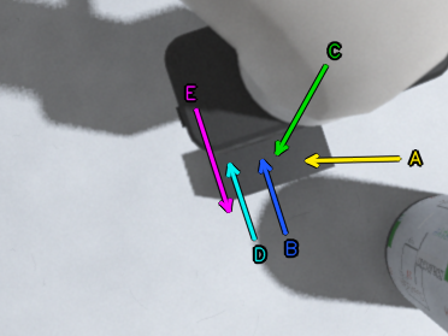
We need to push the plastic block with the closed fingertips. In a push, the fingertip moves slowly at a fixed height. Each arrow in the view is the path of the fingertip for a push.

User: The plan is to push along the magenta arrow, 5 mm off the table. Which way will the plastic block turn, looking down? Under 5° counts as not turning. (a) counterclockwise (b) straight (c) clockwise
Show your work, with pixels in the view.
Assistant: The push goes from [196, 109] to [228, 210].
In the view, it goes mostly down.
The center of mass is at [270, 163].
The push's line passes left of the center of mass.
Pushing down, left of the center of mass, turns it counterclockwise.
Answer: a
